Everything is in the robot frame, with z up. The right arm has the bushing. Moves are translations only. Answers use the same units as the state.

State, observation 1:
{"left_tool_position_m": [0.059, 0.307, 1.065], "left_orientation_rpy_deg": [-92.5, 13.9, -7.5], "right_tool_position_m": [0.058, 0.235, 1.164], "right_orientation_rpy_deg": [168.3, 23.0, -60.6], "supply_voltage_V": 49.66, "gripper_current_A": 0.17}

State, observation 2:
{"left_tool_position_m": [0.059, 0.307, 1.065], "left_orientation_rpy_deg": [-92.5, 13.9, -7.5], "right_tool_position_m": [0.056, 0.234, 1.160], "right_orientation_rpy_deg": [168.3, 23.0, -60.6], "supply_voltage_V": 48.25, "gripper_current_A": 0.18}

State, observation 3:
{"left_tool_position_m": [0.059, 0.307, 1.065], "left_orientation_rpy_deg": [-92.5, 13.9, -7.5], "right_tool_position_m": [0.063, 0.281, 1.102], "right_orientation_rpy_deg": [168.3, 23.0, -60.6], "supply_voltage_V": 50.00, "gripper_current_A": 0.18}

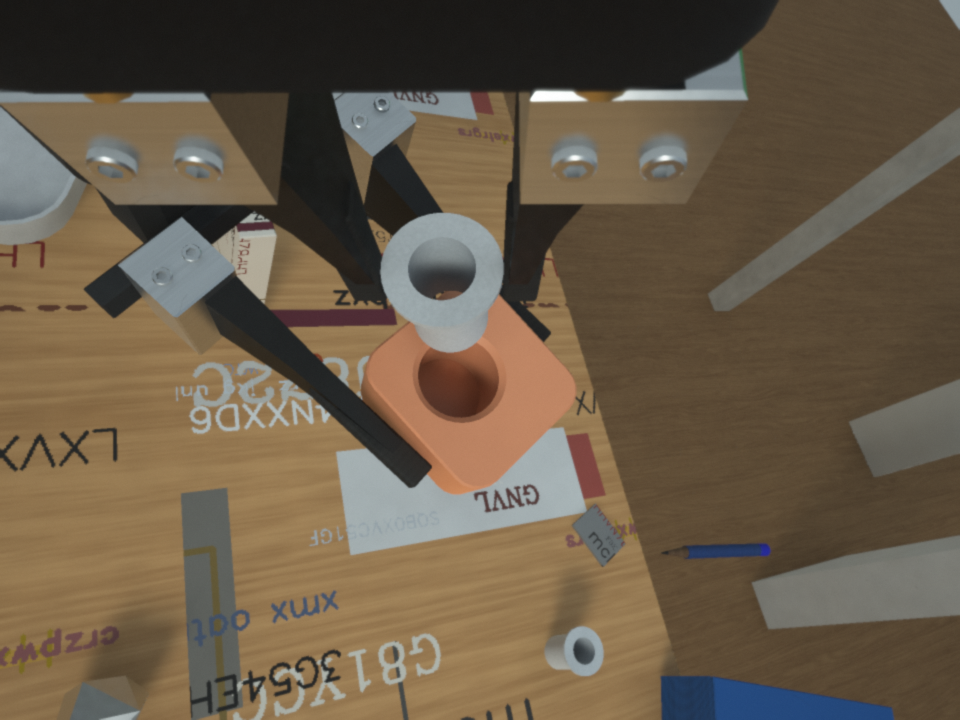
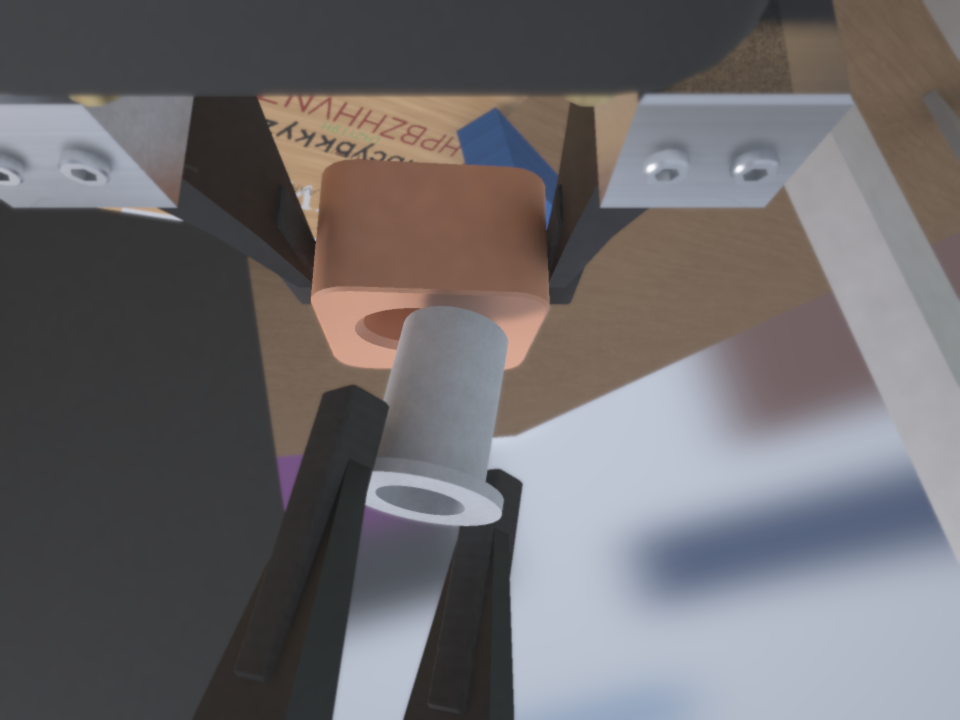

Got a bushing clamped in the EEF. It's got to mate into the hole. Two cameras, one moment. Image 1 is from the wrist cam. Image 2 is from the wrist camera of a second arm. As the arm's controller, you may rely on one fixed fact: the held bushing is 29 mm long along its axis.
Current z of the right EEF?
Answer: 1.102 m
